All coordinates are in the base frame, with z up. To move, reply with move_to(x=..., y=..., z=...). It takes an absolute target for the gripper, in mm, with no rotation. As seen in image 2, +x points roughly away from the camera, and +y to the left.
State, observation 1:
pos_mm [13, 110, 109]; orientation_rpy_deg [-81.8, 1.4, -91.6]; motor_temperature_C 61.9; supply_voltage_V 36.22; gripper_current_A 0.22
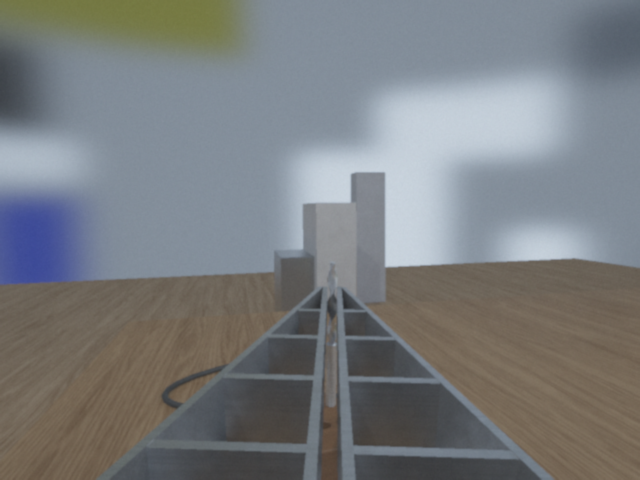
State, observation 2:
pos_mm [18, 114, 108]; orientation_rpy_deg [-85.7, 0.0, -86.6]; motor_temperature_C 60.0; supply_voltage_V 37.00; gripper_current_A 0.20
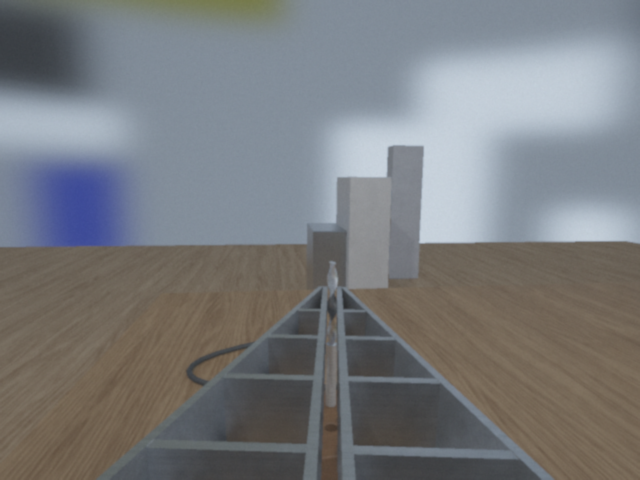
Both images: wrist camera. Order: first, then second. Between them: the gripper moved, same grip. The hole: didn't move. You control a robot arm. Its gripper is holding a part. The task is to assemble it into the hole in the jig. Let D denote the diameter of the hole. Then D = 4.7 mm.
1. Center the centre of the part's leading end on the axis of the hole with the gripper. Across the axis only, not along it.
move_to(x=18, y=114, z=108)
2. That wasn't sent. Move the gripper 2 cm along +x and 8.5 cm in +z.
move_to(x=38, y=114, z=193)
